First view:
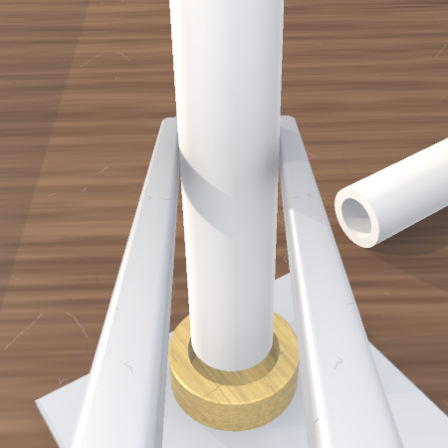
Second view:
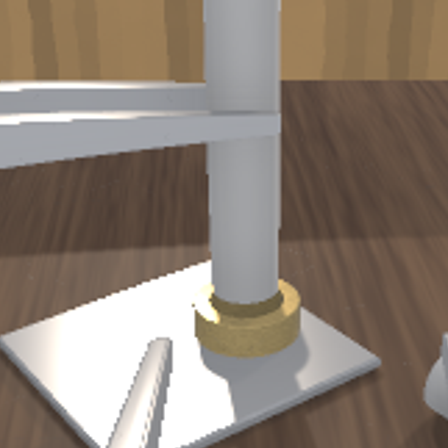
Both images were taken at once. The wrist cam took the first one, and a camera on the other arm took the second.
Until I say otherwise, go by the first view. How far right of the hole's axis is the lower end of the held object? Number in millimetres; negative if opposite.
-0.4
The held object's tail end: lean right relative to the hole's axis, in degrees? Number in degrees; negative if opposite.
0
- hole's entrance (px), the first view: (233, 348)
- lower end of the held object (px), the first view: (232, 338)
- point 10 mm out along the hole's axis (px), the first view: (233, 321)
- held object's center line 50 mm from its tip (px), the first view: (229, 181)
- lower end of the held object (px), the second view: (245, 286)
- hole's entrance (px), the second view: (246, 298)
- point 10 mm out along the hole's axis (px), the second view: (245, 270)
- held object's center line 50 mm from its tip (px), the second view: (243, 136)
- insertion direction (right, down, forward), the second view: [-0.02, 0.81, 0.59]
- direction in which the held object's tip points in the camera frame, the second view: [-0.02, 0.81, 0.59]
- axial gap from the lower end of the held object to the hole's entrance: 4.0 mm
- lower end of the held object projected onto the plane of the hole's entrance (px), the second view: (245, 298)
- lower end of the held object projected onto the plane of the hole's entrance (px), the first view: (232, 348)
